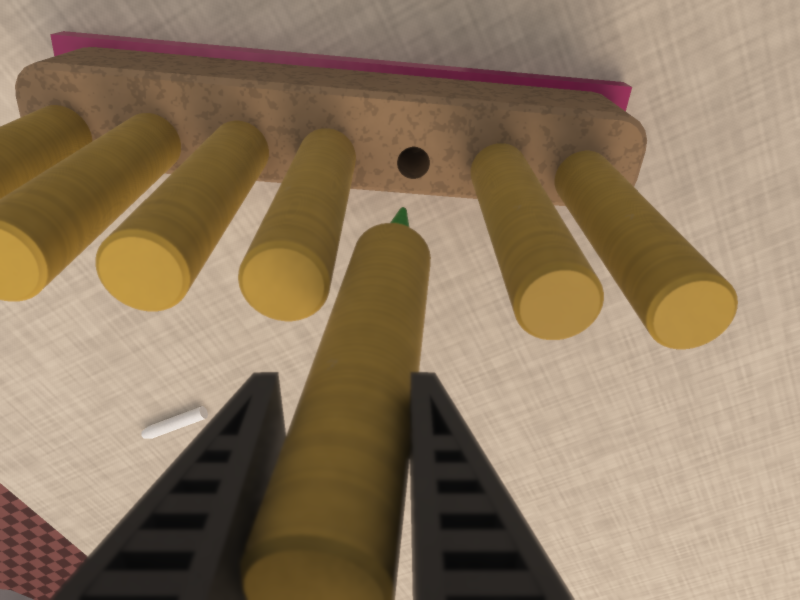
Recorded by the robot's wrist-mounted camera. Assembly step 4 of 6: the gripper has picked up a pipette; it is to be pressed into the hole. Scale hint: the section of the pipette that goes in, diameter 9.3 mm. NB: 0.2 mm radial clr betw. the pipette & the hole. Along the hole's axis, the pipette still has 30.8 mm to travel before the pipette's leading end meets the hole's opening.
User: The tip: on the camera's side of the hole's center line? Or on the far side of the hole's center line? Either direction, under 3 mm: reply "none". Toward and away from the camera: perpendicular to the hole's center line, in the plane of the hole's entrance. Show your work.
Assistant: Tip at x=403, y=210, hole at x=413, y=163
Gap along the axis ≈ 30.8 mm
Pushed straight in, it lands at x=402, y=171
Its miss has a component of 8.0 px away from the camera
Scale that way ≈ 3.31 px/mm
Offset = 8.0 / 3.31 = 2.4 mm
=> none

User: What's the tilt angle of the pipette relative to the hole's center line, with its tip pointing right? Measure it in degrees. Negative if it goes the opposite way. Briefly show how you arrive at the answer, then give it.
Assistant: Tip at x=403, y=210
50 mm back along its center line: x=378, y=315
If it were straight, that would be at x=405, y=314
The difference has a component of 26.2 px left
At about 5.54 px/mm, that's 26.2 / 5.54 = 4.7 mm
Its tail end leans asin(4.7 / 50) = 5° that way, so its tip points right
=> 5

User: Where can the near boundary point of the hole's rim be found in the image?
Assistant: x=412, y=146

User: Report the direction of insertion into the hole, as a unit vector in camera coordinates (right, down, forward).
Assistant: [0.00, -0.50, 0.86]

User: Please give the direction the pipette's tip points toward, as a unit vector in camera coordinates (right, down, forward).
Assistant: [0.09, -0.51, 0.86]
